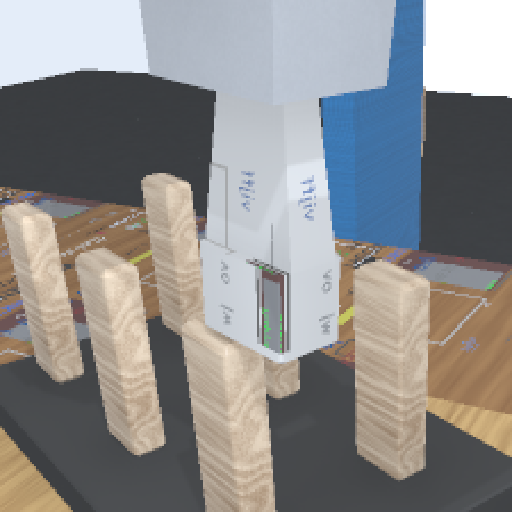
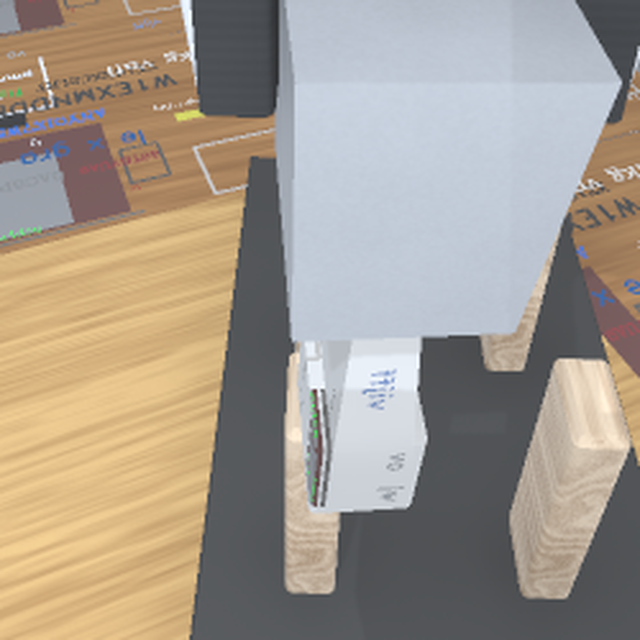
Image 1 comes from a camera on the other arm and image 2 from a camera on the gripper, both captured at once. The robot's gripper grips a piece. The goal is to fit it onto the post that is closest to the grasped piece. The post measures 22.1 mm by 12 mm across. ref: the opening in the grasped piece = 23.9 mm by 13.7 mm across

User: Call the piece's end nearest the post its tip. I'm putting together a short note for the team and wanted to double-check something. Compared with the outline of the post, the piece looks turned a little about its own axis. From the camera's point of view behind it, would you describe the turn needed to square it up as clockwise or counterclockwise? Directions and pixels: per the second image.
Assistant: Clockwise
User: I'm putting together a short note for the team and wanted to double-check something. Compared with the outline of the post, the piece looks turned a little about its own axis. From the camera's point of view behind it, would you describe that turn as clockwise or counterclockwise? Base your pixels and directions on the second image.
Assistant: Counterclockwise
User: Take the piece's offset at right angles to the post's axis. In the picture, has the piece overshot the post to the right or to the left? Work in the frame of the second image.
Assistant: It has overshot to the right.
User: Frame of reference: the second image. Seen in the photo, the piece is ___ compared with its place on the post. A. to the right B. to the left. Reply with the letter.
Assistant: A
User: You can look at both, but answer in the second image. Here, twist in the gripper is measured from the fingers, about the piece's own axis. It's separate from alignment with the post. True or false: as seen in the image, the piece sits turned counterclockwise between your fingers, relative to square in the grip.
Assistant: True
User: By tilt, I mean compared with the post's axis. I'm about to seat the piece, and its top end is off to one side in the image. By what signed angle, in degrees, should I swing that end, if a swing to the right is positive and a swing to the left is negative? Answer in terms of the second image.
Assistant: -2°
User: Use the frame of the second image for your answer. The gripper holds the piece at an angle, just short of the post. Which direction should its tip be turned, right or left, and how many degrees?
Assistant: Right, 2 degrees
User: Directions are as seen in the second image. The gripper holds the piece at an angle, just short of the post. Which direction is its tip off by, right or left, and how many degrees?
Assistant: Left, 2 degrees
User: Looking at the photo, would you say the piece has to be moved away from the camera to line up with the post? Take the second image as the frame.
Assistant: Yes
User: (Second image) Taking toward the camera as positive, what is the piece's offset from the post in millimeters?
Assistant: 12.0 mm
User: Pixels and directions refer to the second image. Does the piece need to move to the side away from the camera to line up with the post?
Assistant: Yes
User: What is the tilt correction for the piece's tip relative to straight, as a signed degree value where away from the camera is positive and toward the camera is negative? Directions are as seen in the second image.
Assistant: -2°
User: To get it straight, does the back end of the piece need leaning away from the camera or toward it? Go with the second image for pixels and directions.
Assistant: Away from the camera
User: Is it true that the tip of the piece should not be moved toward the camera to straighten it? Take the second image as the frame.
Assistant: No
